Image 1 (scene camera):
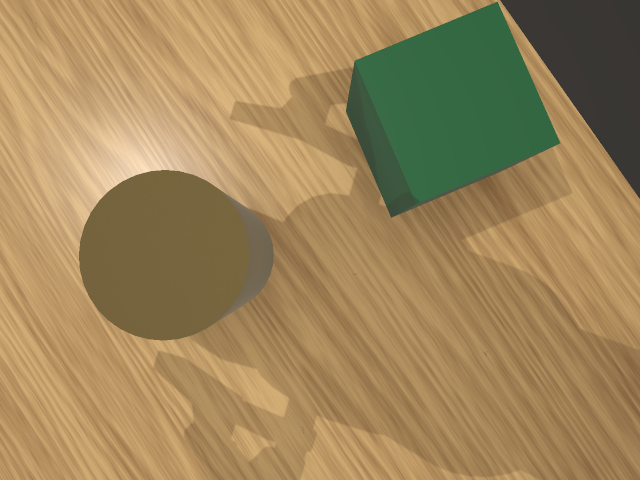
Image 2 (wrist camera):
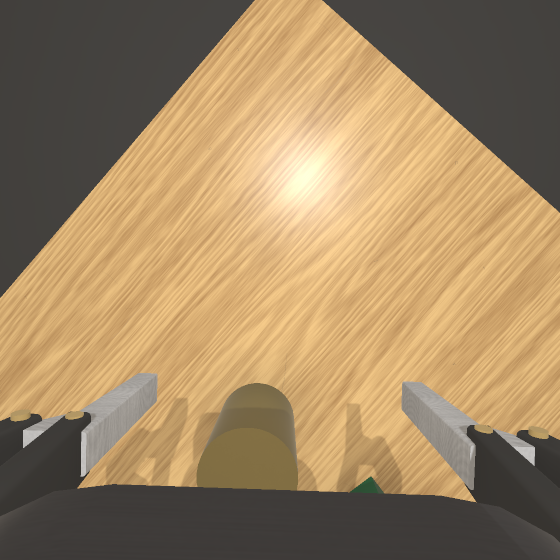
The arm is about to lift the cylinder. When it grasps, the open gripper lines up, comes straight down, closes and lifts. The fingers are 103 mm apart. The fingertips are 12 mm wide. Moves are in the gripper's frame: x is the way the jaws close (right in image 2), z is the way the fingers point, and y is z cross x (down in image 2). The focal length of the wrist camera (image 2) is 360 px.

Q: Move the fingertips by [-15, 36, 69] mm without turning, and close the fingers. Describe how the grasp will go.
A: It slips out as the fingers close.

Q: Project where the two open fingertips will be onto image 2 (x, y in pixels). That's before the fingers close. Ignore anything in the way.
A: [170, 408] and [337, 414]

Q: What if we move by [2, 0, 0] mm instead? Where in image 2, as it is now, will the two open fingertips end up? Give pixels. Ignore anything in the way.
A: [161, 387] and [405, 395]

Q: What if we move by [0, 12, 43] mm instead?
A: [184, 383] and [374, 389]

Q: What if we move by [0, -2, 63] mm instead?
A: [194, 349] and [366, 354]
